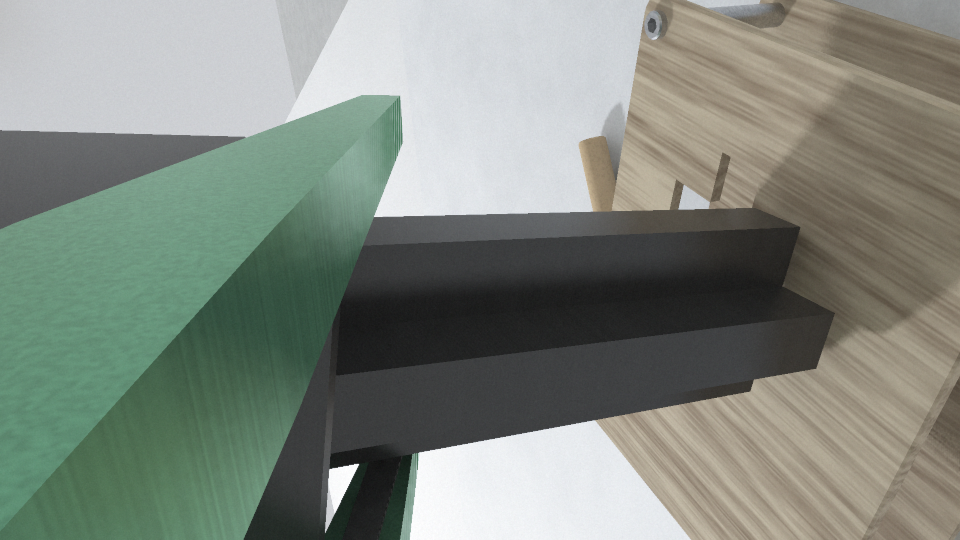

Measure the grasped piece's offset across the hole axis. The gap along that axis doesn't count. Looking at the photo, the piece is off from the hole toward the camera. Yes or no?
Yes

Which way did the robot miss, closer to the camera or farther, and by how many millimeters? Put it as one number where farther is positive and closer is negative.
-9.2 mm

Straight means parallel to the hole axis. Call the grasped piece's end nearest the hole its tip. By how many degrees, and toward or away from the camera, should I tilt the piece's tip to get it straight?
6 degrees, toward the camera.

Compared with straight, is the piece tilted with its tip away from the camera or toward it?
It's tilted with its tip away from the camera.

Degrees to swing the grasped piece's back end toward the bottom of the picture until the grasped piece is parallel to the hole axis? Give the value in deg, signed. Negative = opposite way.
+7

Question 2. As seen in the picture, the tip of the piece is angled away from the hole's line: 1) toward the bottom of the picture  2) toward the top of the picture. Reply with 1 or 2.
1

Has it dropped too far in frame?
Yes

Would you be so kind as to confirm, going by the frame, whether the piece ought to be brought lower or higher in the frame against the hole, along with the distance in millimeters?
Higher, 12.7 mm

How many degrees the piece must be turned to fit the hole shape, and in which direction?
9° clockwise

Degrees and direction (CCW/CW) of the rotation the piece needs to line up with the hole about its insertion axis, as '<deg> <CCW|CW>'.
9 CW

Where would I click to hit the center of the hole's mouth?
(721, 237)

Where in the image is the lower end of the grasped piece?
(757, 300)

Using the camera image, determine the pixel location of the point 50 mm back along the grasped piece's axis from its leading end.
(512, 326)

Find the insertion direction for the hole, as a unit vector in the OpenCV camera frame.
[0.91, -0.19, 0.38]

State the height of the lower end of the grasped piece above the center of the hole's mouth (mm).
3.8 mm

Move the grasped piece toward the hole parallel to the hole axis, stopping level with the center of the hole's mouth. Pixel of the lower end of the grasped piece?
(773, 295)

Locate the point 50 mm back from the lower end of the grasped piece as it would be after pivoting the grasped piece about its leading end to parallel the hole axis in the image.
(504, 369)

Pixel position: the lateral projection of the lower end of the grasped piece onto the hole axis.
(705, 241)
